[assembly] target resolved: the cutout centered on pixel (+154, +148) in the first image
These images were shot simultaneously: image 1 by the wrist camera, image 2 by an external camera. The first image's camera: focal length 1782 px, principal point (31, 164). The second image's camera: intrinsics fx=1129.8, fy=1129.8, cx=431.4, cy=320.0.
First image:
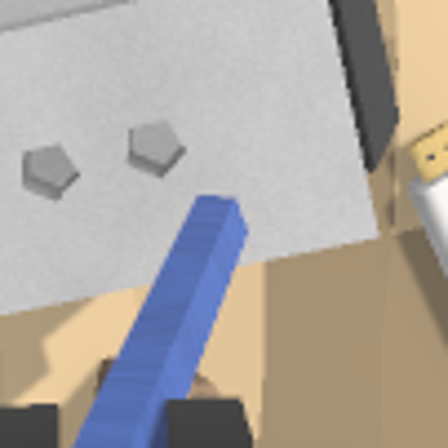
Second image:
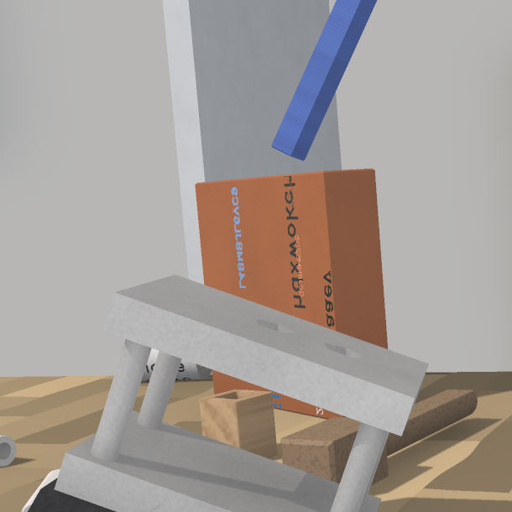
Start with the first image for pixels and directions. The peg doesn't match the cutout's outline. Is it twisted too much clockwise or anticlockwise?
clockwise
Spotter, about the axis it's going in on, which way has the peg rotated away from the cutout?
Clockwise
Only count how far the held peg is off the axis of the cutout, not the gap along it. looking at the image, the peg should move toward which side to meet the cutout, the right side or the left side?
the left side
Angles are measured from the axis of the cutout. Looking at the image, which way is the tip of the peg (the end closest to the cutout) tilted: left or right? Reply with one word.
right
